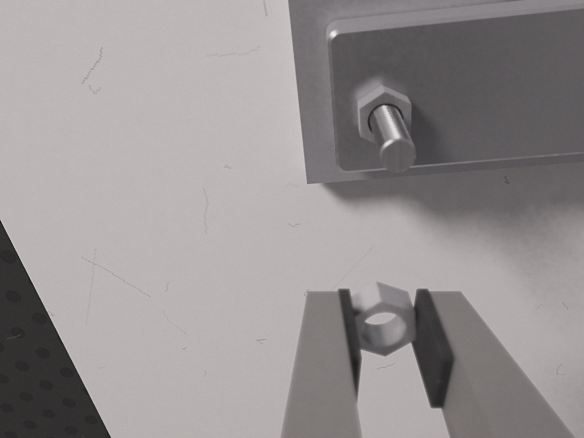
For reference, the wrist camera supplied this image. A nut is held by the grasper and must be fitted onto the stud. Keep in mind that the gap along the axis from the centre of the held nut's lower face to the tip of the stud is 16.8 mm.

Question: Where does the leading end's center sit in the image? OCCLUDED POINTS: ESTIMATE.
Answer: (378, 308)
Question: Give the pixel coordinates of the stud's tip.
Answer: (398, 156)
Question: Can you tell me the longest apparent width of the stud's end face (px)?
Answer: 37 px
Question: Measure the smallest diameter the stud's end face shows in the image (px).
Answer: 33 px
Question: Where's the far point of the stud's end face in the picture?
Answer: (401, 171)
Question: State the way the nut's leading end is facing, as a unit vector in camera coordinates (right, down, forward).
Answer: [-0.02, -0.50, 0.86]
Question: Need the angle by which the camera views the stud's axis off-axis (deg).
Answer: 24°
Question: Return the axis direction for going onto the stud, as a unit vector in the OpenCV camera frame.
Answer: [0.03, -0.50, 0.87]
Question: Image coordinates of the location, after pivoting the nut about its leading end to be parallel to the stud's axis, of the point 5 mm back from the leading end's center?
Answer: (380, 323)
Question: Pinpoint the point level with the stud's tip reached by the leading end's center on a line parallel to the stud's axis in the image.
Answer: (370, 263)
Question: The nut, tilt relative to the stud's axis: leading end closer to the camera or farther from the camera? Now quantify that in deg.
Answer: Closer, 1°
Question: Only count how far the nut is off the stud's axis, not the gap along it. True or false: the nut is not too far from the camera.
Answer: False
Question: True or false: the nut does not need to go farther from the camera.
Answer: True
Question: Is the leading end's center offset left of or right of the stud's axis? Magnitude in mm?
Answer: Left, 11.5 mm
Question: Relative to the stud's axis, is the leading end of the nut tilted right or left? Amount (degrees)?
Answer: Left, 3°
